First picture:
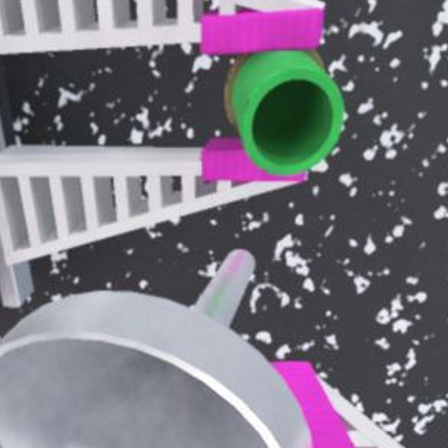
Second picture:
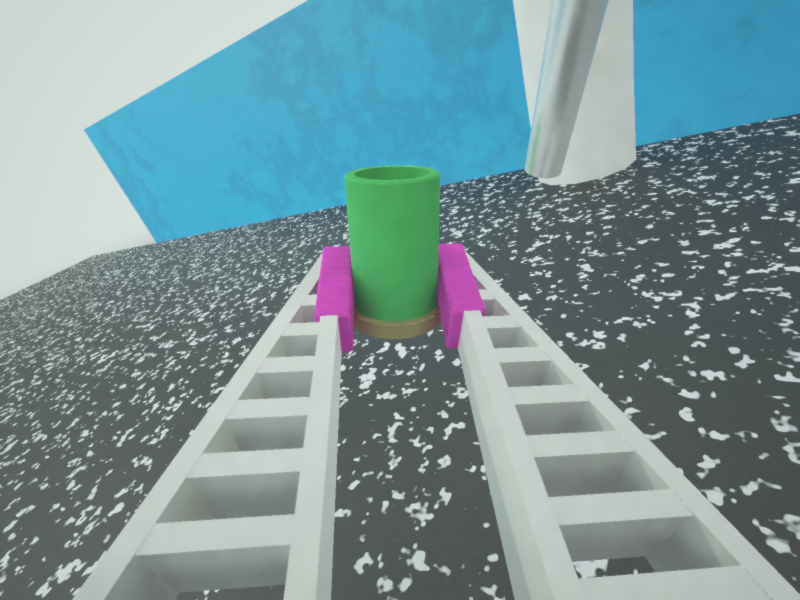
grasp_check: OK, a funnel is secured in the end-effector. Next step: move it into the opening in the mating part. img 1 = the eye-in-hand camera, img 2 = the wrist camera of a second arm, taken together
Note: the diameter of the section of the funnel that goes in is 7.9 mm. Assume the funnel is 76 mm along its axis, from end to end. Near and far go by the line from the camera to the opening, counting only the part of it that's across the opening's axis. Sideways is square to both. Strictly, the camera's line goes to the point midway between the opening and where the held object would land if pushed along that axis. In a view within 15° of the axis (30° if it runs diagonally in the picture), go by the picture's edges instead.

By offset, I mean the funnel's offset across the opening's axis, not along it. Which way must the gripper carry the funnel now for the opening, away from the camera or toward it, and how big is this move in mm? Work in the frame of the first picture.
Toward the camera, 22.2 mm.

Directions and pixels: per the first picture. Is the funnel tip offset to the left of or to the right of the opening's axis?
left

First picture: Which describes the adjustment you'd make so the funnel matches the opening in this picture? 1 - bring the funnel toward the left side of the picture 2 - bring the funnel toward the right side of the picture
2

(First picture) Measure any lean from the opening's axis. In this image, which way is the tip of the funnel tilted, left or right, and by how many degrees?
Right, 14 degrees

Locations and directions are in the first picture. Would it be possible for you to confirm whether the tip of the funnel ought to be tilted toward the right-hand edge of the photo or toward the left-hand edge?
It ought to be tilted toward the left-hand edge.

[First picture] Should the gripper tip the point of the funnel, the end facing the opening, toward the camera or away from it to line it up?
Toward the camera

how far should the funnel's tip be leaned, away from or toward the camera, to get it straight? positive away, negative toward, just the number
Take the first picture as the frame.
-7°
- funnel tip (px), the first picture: (240, 264)
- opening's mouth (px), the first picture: (291, 124)
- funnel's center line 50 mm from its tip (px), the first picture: (172, 387)
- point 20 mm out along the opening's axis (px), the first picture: (308, 154)
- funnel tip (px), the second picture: (542, 170)
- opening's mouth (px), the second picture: (392, 172)
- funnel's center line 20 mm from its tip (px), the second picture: (571, 38)
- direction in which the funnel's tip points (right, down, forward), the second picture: [0.03, 0.73, 0.68]
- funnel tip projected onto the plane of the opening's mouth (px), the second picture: (542, 175)
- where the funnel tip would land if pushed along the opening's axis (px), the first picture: (239, 262)

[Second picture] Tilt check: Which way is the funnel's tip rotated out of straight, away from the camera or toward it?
The tip is rotated 16° away from the camera.
